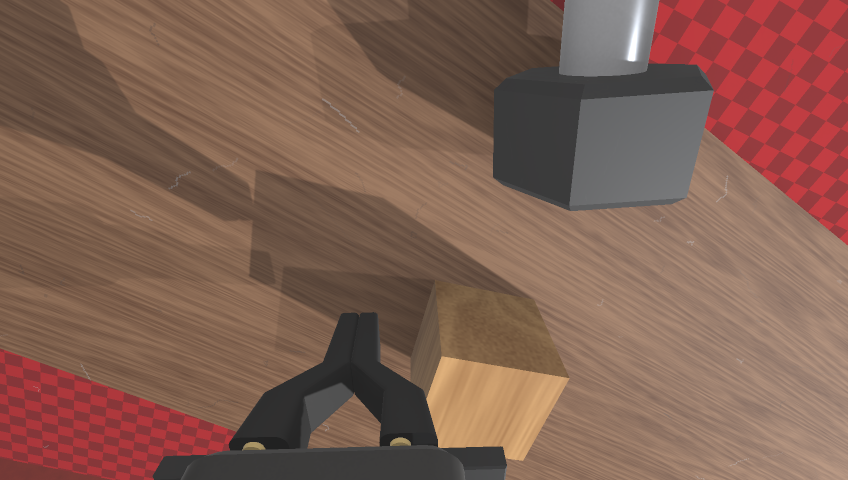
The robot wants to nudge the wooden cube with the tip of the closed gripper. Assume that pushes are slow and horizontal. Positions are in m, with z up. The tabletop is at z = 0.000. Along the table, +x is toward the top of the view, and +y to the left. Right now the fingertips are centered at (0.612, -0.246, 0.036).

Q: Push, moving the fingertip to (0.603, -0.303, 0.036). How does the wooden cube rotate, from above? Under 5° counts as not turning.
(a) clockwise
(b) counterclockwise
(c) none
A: a

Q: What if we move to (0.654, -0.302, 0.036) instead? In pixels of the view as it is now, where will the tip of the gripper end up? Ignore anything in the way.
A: (521, 227)

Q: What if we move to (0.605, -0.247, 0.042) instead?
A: (363, 358)

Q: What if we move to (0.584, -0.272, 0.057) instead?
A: (430, 428)

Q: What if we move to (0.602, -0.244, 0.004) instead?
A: (365, 300)

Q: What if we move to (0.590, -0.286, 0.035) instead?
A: (464, 370)

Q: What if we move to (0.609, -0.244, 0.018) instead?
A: (362, 308)
